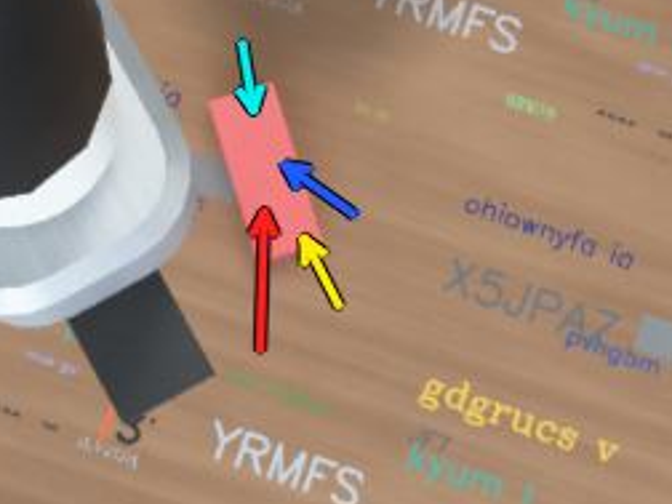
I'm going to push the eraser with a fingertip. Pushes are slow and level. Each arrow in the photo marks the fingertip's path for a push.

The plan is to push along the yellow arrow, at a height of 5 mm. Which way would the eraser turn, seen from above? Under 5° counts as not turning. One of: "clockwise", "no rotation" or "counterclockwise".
no rotation

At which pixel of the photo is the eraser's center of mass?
[265, 173]

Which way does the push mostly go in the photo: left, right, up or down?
up
